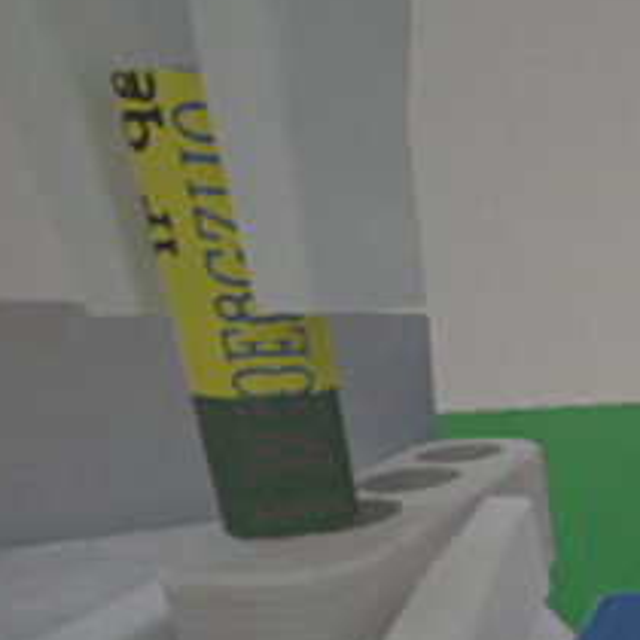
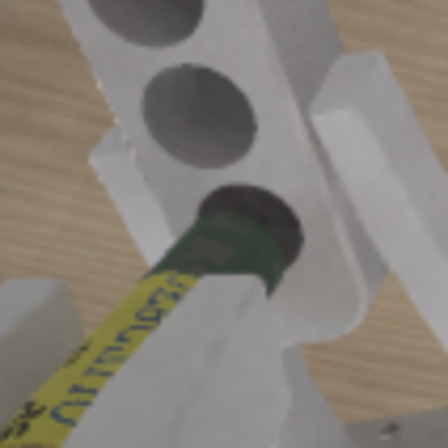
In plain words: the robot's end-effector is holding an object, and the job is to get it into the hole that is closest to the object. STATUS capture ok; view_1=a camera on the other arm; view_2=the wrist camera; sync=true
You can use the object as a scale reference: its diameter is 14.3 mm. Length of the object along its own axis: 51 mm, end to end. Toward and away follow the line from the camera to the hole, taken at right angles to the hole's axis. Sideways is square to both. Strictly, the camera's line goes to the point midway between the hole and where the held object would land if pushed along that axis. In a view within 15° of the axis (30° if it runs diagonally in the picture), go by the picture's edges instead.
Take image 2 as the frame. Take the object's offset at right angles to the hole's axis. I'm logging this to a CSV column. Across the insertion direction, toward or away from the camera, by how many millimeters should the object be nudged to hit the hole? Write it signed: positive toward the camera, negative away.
5

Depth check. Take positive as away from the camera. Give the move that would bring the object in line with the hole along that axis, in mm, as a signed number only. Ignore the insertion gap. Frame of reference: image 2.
-5

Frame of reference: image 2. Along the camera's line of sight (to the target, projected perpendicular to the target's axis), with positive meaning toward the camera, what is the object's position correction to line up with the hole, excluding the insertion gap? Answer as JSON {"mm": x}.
{"mm": 5}
